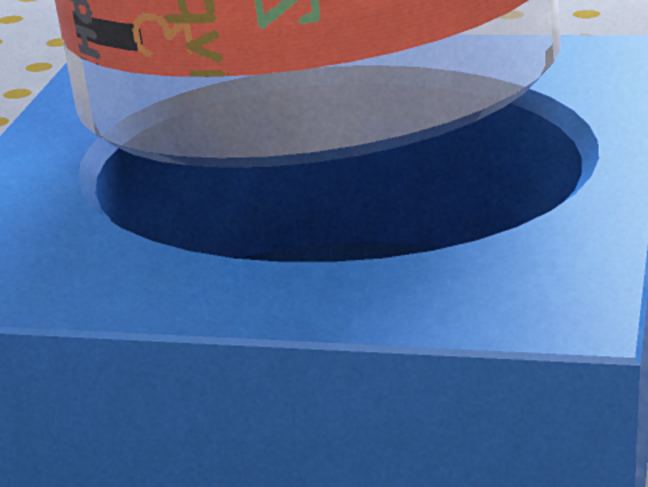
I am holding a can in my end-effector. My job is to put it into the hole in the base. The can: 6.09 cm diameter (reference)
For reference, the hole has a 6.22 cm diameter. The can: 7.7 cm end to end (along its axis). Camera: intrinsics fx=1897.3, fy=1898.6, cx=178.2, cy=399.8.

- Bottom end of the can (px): (316, 81)
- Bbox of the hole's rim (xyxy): [95, 70, 582, 254]
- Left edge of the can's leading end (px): (95, 111)
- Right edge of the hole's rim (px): (580, 139)
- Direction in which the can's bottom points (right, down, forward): [0.16, 0.88, 0.45]
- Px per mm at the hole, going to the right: 7.8
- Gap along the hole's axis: 9.5 mm
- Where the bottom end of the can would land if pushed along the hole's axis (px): (320, 152)
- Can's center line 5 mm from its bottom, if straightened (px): (314, 43)
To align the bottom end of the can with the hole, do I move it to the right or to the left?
Right
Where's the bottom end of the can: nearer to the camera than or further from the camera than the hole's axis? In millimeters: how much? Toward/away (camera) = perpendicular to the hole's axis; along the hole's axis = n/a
0.3 mm further
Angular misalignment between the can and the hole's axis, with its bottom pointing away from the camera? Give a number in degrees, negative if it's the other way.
-1
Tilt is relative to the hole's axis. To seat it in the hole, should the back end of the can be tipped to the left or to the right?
right
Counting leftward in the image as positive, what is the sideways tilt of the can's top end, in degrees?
5°
